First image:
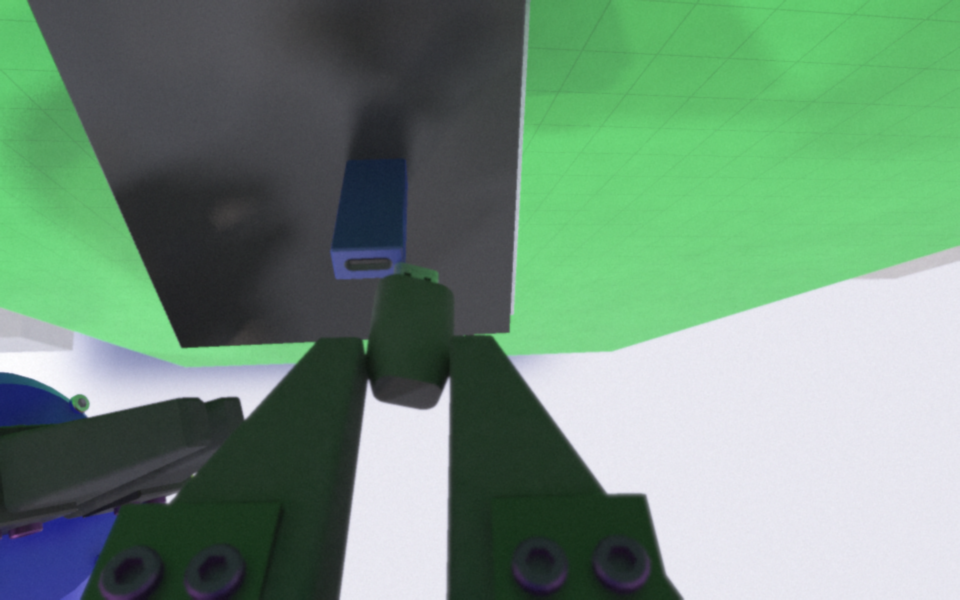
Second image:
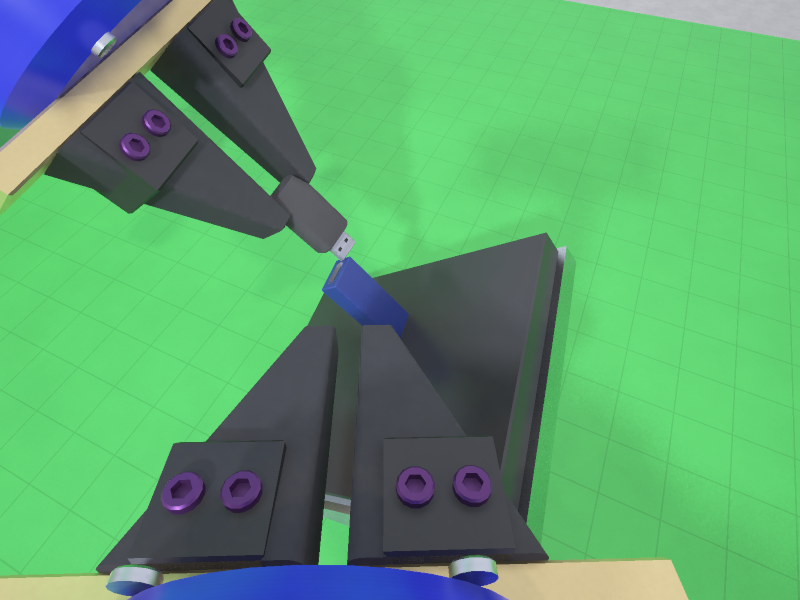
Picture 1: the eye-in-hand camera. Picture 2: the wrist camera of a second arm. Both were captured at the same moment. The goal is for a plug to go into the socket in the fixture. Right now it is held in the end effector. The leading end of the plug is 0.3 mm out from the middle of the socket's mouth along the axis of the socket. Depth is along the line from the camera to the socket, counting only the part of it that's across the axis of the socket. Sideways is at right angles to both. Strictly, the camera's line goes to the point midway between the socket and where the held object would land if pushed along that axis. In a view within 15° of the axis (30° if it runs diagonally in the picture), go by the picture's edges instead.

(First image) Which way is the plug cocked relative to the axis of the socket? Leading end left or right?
Right
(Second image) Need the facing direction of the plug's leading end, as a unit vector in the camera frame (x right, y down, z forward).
[0.61, 0.56, 0.56]
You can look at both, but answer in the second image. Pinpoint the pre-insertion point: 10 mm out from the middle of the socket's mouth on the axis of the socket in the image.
(313, 252)
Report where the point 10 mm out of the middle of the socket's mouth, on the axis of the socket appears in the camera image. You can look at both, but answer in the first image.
(364, 301)
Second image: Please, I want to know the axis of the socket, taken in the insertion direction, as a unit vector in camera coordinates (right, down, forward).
[0.60, 0.59, 0.54]
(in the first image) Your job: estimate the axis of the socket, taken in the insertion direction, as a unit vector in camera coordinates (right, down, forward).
[-0.07, -0.66, 0.75]
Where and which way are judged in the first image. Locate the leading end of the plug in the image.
(416, 270)
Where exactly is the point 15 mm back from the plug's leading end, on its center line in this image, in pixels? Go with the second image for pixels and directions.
(314, 220)
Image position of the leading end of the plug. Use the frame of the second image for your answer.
(348, 251)
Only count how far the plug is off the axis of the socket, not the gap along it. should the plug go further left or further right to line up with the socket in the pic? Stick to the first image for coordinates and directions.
further left
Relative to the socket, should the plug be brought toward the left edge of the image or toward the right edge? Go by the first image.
It should be brought toward the left edge.
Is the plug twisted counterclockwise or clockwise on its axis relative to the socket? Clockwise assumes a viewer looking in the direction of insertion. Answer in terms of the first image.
Clockwise
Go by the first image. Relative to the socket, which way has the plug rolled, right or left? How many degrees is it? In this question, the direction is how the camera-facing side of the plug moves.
19° right
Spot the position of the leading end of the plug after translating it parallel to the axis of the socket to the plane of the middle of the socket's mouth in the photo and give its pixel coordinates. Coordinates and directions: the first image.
(416, 269)
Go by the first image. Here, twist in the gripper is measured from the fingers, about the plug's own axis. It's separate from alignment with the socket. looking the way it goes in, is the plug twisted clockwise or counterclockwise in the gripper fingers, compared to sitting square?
clockwise
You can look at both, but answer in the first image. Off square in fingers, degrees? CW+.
+19°
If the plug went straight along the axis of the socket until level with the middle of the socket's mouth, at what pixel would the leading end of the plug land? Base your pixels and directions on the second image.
(348, 251)
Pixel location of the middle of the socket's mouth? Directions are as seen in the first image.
(368, 264)
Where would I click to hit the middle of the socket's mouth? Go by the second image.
(335, 272)
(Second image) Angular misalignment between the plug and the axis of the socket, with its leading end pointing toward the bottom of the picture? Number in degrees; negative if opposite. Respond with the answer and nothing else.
-2
